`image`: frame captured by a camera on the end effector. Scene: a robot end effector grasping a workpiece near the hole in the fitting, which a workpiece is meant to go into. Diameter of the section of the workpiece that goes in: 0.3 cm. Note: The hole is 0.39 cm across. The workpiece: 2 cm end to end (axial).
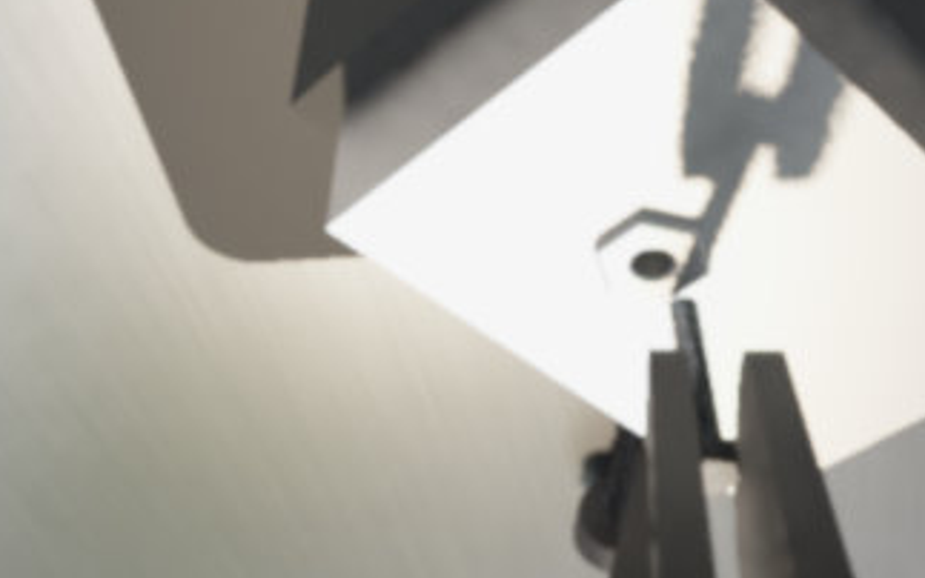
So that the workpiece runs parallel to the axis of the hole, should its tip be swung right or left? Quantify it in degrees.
5° right
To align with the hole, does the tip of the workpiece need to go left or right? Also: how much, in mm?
2 mm left
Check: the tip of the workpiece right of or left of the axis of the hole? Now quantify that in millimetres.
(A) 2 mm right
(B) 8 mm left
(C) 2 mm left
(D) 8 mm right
A
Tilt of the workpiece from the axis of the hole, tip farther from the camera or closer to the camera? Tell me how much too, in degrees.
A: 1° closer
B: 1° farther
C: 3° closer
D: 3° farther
D
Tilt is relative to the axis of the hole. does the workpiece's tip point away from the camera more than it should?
yes
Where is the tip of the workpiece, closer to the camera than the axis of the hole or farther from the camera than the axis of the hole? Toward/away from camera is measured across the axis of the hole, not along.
farther
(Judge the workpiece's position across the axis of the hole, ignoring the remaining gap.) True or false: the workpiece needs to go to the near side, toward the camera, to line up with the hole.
True
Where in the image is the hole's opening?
(653, 265)
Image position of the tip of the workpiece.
(683, 306)
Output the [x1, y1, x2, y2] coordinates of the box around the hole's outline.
[630, 249, 675, 280]
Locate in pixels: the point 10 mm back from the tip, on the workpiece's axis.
(697, 389)
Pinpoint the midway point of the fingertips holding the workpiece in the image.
(707, 415)
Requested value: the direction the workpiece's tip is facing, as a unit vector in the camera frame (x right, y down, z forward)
[-0.10, -0.77, 0.63]
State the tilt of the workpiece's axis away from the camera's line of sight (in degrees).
46
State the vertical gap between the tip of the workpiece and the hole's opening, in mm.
1
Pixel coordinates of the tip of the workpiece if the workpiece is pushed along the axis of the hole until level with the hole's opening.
(682, 299)
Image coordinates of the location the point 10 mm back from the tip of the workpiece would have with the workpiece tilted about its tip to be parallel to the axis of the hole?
(686, 394)
